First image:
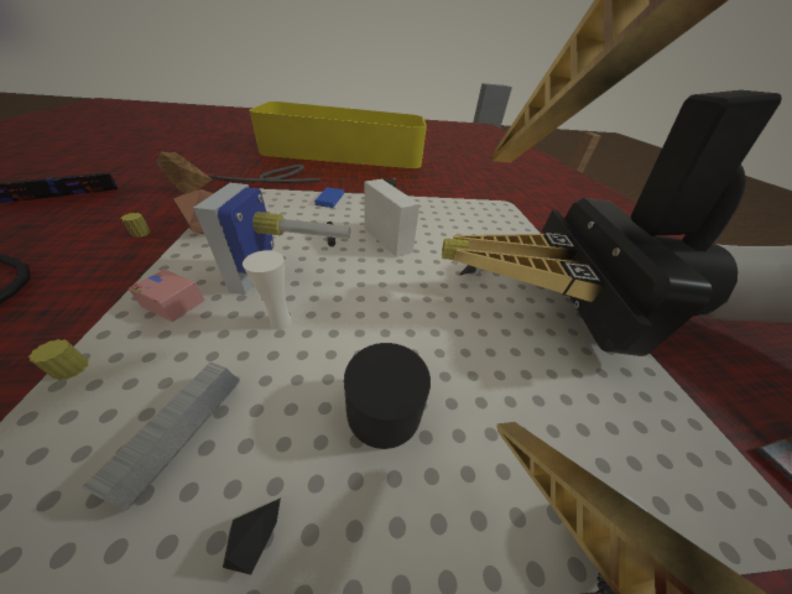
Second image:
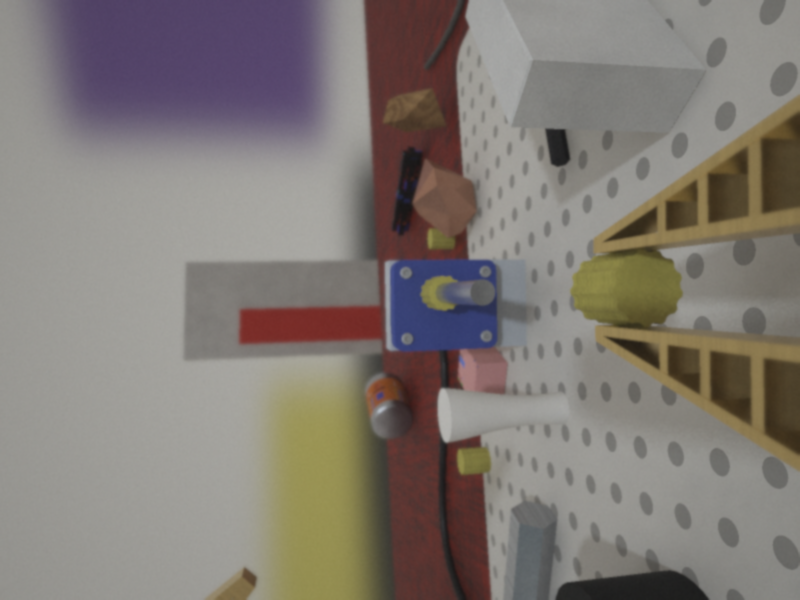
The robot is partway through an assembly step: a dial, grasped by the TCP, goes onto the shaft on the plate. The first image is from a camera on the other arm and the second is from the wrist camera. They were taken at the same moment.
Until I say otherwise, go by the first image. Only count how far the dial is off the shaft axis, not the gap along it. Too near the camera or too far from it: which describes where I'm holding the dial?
Too far from it.
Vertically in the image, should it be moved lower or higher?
Higher
